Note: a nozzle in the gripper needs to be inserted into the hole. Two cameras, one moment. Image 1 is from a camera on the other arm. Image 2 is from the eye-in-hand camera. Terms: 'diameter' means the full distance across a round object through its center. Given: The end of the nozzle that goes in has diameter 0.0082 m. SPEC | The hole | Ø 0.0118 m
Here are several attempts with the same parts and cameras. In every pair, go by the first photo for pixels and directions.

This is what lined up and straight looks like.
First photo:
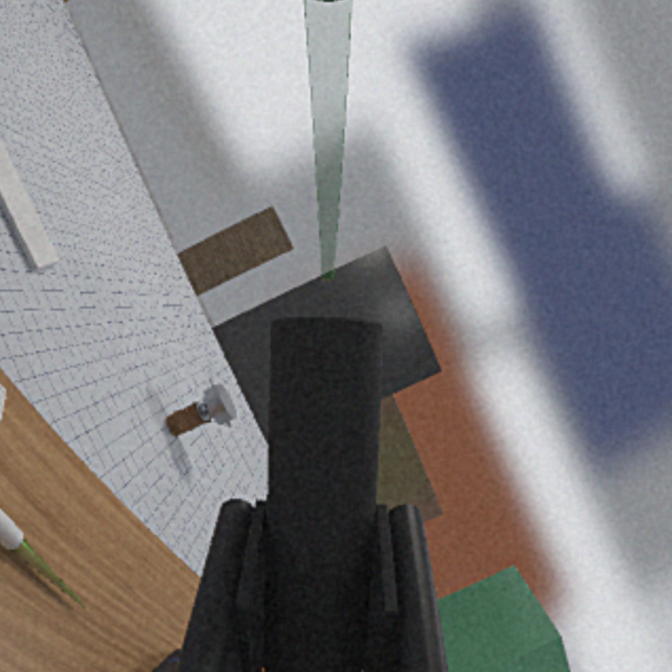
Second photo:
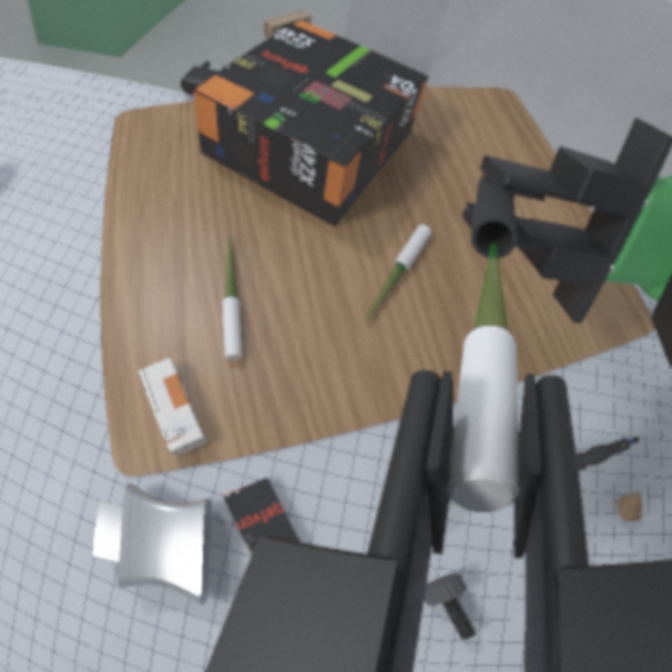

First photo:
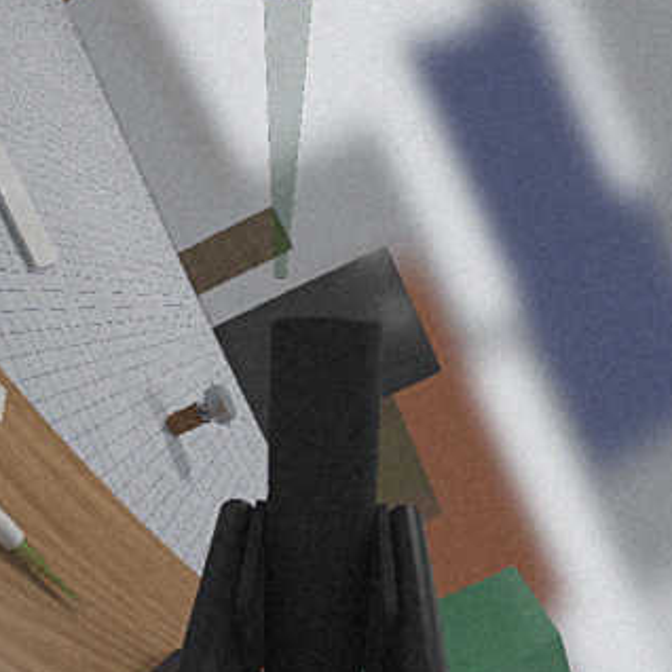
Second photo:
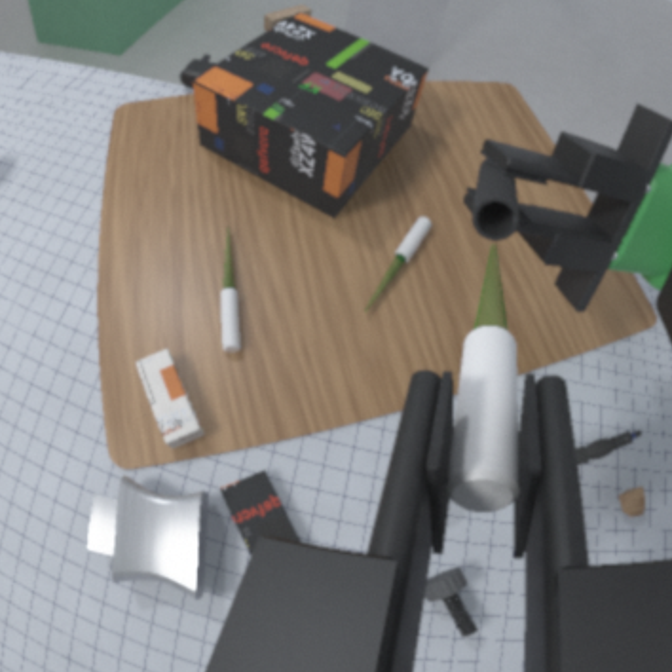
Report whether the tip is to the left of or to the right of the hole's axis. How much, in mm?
left, 6.3 mm

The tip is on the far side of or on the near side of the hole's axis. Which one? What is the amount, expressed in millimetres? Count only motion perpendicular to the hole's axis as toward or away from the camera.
near side, 1.5 mm

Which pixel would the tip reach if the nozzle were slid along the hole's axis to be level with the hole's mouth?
(279, 319)

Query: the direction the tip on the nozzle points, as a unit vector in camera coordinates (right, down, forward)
[-0.03, 1.00, 0.02]

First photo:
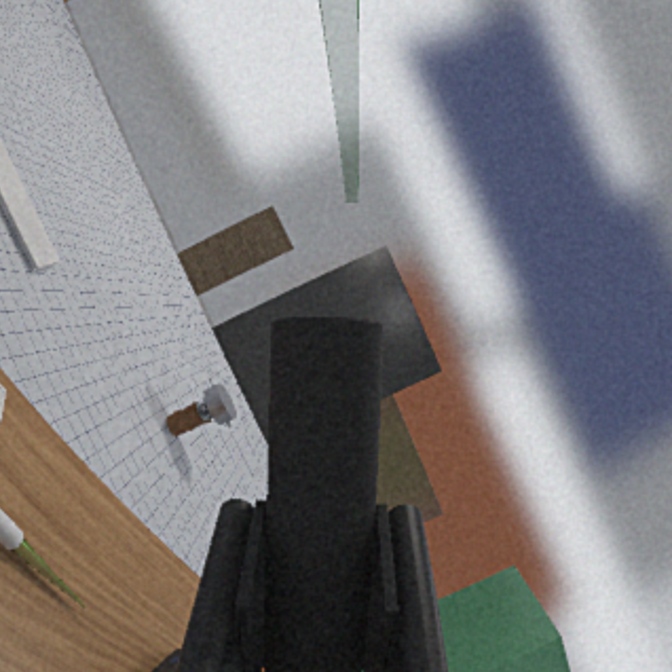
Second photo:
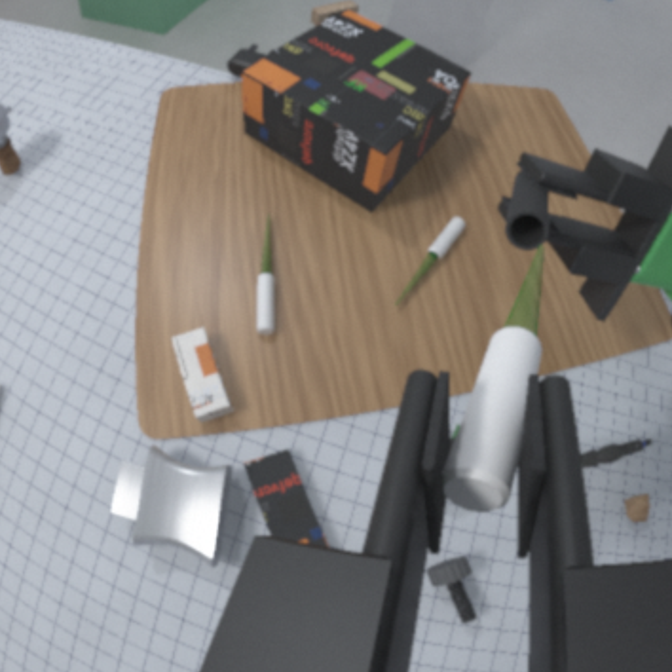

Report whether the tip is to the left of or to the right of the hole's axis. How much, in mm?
right, 3.1 mm

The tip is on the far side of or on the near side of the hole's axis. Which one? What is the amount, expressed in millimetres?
near side, 4.0 mm

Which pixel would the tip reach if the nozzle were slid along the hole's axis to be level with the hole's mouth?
(351, 319)

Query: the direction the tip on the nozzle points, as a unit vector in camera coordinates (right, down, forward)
[0.00, 1.00, -0.07]
